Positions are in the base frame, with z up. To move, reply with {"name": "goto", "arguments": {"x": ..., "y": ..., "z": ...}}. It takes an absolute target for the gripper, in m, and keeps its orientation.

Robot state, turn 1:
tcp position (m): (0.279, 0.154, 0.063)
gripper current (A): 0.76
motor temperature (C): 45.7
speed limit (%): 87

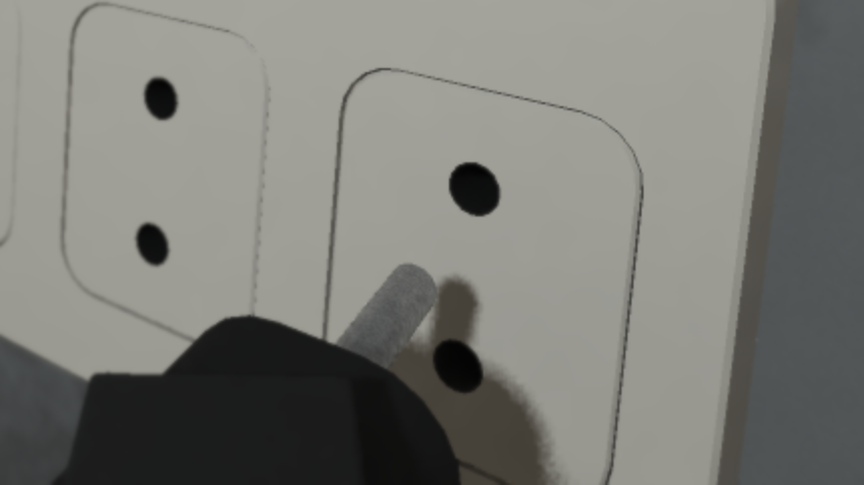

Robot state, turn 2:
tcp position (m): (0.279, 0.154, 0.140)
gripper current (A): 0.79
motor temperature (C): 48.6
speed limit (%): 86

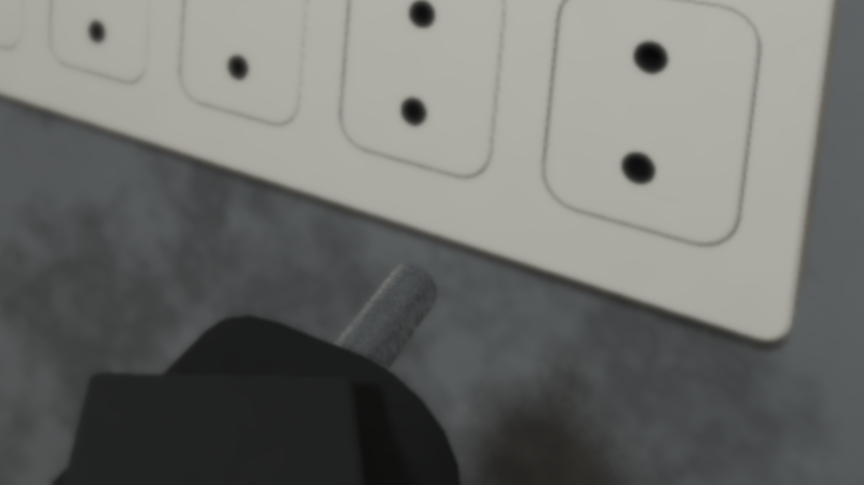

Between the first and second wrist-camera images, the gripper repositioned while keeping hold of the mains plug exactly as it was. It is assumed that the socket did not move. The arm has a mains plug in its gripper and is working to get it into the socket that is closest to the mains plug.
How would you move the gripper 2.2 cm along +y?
{"name": "goto", "arguments": {"x": 0.279, "y": 0.176, "z": 0.140}}
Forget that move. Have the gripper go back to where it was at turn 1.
{"name": "goto", "arguments": {"x": 0.279, "y": 0.154, "z": 0.063}}
